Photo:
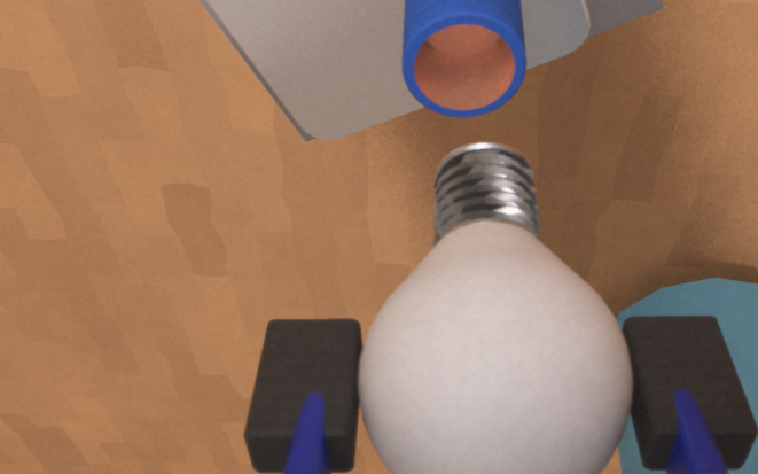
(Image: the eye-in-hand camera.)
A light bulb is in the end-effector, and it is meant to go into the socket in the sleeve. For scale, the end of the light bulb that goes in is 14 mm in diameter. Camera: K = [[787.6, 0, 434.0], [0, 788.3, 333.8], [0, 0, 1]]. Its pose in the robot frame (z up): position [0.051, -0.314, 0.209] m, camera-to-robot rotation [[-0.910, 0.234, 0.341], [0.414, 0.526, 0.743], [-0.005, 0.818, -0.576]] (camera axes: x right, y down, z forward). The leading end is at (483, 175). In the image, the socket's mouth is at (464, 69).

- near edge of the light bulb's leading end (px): (483, 139)
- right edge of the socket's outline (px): (514, 66)
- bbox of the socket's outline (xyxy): [413, 24, 514, 110]
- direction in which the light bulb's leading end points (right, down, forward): [0.00, -0.85, 0.52]
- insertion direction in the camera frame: [0.01, -0.82, 0.58]
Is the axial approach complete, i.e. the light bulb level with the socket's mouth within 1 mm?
no
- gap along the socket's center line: 19 mm
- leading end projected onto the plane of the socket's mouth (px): (479, 87)
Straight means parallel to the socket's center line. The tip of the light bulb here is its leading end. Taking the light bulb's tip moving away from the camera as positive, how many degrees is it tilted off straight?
-4°
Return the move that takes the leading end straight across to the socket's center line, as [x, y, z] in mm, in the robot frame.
[0.9, -3.9, 0.0]
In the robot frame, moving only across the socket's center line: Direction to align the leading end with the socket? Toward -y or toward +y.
-y
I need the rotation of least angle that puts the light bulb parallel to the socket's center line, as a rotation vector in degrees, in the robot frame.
[4, -1, 0]
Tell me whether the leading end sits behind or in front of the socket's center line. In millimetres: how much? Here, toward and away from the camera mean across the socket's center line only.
behind, 3 mm
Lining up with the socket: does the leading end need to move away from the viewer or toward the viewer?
toward
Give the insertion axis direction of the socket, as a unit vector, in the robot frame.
[0.00, 0.00, -1.00]
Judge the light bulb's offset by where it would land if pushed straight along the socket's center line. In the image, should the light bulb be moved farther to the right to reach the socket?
No
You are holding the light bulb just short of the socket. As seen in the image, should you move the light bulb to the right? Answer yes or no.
No
